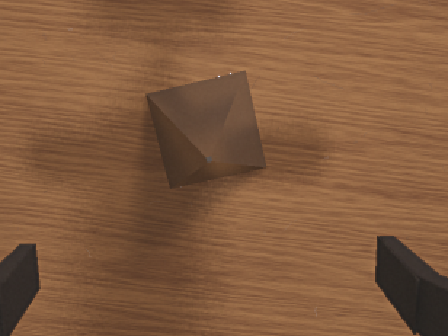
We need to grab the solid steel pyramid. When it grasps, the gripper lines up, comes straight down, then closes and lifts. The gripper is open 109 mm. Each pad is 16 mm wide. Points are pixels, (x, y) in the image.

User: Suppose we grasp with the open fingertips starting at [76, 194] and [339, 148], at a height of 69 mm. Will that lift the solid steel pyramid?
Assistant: No
